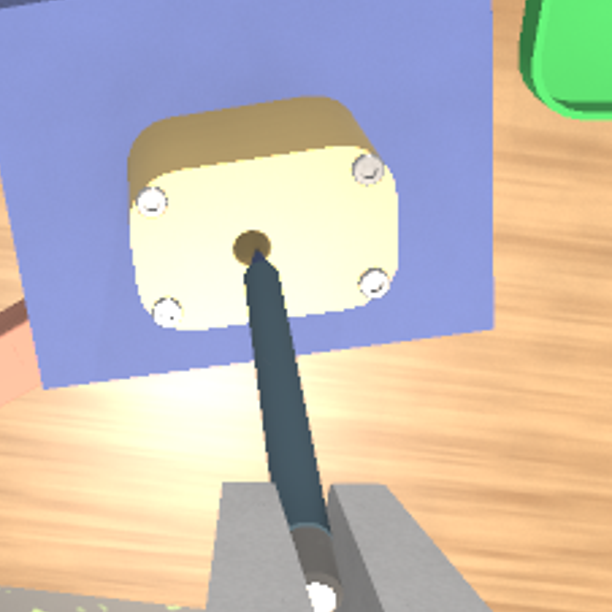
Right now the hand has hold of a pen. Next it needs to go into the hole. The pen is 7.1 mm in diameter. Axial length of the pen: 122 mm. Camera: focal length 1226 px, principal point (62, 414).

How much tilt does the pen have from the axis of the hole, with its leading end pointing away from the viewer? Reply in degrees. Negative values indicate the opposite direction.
1

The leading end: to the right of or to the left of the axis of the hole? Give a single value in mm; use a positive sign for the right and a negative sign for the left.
1

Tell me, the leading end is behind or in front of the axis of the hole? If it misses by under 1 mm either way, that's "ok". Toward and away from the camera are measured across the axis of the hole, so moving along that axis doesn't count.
ok

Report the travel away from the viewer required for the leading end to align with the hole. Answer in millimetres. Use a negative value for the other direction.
0

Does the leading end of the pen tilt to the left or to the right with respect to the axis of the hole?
Right

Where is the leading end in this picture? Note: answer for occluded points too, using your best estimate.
(256, 249)

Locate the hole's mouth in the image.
(251, 248)

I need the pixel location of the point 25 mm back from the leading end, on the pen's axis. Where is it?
(264, 295)

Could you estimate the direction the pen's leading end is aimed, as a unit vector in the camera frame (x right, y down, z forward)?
[0.08, -0.47, 0.88]

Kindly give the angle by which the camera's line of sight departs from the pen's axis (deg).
21

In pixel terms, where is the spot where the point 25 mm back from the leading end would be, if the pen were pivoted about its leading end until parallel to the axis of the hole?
(270, 296)

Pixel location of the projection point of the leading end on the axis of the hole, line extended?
(252, 251)

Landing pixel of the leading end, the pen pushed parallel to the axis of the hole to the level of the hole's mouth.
(256, 246)
